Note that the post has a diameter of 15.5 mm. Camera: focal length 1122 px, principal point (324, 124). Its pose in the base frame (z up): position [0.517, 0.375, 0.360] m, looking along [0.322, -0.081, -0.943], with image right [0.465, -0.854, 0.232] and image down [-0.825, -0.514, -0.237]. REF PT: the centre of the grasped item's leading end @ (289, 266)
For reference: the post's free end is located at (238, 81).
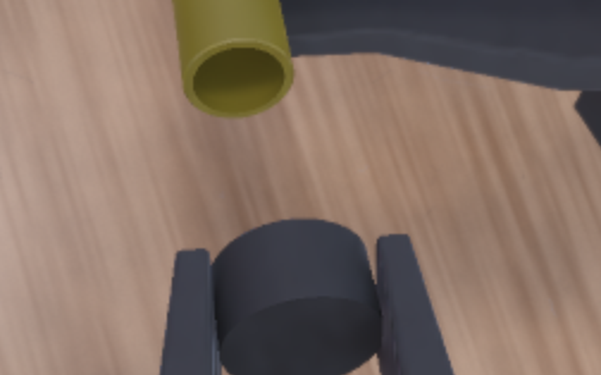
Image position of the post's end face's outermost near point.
(231, 40)

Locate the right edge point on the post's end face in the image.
(294, 71)

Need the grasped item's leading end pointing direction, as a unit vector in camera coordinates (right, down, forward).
[-0.17, -0.73, 0.66]

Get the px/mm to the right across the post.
7.3

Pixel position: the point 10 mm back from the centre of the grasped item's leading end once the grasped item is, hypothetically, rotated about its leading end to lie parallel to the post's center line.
(301, 335)

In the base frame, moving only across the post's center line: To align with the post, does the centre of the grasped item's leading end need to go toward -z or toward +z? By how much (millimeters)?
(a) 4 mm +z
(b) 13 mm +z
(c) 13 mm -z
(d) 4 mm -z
a

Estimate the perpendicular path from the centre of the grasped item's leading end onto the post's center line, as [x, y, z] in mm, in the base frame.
[0.0, 4.0, 3.7]

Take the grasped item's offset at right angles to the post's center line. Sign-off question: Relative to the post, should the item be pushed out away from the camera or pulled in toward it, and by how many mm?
In toward the camera, 5 mm

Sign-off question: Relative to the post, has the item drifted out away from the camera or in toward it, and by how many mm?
Out away from the camera, 5 mm

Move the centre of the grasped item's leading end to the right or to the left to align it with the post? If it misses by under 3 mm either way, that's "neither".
neither

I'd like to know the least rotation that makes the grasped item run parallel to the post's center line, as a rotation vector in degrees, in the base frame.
[0, 0, 0]

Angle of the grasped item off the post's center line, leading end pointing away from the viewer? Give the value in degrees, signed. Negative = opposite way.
0
